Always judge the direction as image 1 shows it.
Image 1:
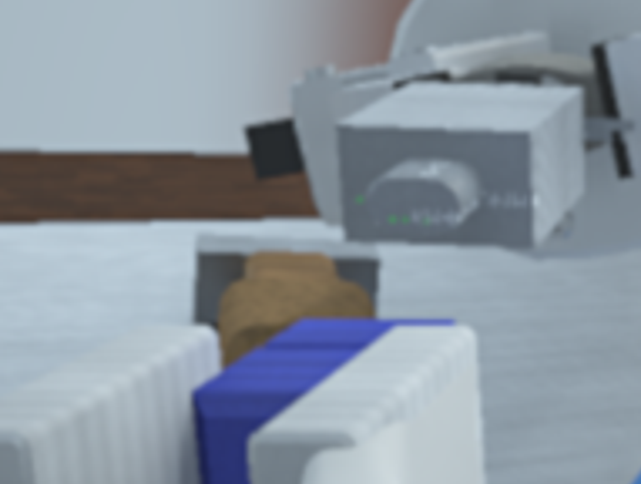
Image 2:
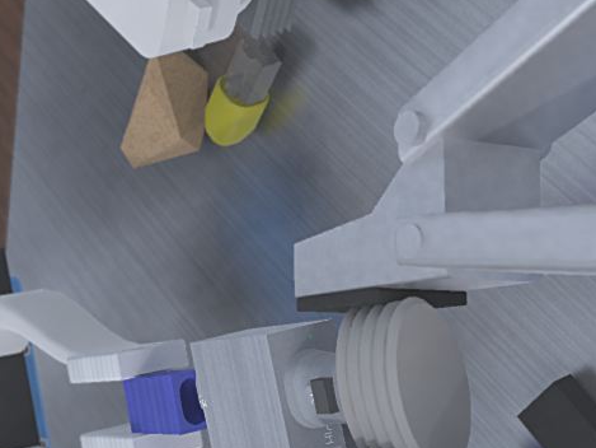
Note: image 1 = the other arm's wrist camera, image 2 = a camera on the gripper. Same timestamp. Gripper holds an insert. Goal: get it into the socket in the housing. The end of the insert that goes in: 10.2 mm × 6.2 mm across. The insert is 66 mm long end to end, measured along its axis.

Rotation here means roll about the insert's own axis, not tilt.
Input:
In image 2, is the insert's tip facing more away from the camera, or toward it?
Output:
away
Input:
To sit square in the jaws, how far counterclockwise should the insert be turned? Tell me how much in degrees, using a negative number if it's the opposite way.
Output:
+12
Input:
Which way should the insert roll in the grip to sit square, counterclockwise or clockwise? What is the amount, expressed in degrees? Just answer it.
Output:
12° counterclockwise
